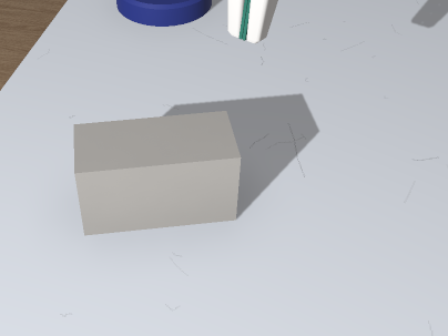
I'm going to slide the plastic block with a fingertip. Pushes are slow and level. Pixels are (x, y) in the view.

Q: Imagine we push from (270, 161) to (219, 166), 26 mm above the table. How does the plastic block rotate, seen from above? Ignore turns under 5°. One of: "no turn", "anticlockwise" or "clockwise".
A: no turn
